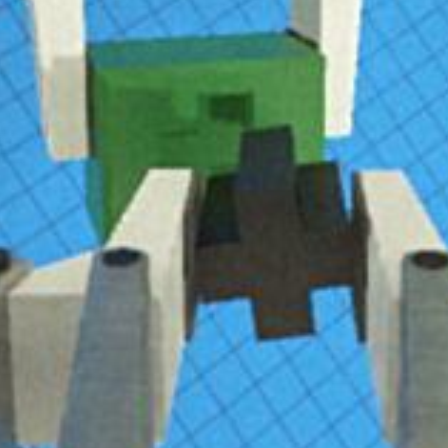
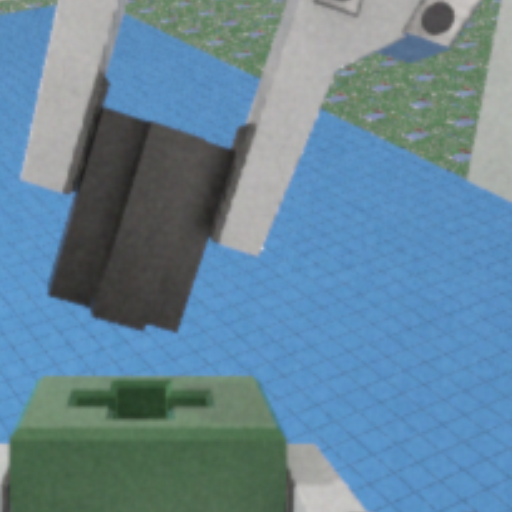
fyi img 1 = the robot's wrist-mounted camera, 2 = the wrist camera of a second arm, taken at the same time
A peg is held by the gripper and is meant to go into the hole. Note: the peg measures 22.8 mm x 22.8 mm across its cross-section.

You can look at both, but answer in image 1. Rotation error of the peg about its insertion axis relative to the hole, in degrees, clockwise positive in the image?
-8
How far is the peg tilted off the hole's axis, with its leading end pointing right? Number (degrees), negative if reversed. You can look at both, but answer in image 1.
18
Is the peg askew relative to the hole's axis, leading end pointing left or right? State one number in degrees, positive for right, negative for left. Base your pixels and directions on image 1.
18
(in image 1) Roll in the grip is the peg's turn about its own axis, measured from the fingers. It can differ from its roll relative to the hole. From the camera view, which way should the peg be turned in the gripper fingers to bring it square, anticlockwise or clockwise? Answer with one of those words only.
clockwise
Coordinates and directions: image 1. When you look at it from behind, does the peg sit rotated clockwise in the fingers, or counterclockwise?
counterclockwise
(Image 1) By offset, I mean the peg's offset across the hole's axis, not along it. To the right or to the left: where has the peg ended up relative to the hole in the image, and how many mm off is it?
To the right, 5 mm
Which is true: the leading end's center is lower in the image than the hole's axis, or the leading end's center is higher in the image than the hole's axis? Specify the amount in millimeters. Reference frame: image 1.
lower, 2 mm
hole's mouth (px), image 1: (224, 157)
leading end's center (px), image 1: (275, 191)
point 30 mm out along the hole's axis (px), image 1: (273, 212)
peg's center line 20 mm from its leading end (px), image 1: (275, 235)
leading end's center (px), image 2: (111, 309)
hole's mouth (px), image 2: (141, 398)
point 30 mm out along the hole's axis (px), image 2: (140, 224)
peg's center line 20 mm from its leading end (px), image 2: (146, 196)
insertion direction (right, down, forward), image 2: [0.00, 0.97, 0.23]
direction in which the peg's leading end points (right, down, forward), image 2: [-0.30, 0.93, 0.22]
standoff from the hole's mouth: 15 mm
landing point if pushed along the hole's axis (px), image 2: (112, 395)
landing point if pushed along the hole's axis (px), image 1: (251, 165)
